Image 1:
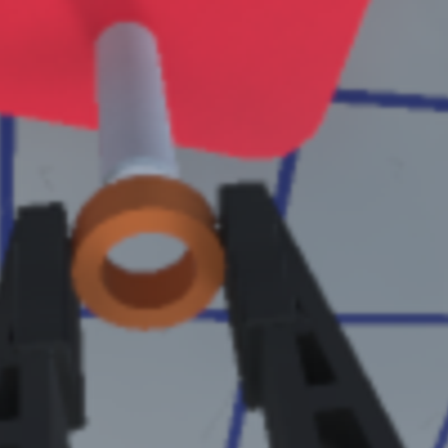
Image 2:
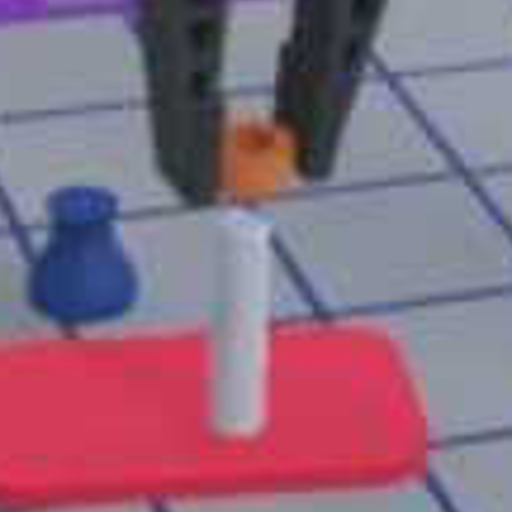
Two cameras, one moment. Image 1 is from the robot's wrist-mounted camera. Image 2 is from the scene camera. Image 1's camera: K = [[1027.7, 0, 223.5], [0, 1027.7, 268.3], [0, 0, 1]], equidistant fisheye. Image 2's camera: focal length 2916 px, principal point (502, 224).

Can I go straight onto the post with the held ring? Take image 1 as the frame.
Yes. It's lined up and straight, so guide it straight on.
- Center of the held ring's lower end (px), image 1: (145, 235)
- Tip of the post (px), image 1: (140, 193)
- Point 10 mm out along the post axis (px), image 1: (145, 235)
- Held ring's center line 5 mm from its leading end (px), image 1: (147, 257)
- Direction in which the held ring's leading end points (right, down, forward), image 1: [-0.12, -0.61, 0.78]
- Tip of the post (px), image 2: (241, 221)
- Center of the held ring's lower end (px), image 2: (243, 177)
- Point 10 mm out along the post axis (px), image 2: (243, 177)
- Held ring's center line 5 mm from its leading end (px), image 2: (244, 155)
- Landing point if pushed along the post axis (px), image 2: (241, 221)
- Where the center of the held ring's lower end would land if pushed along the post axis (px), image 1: (140, 193)
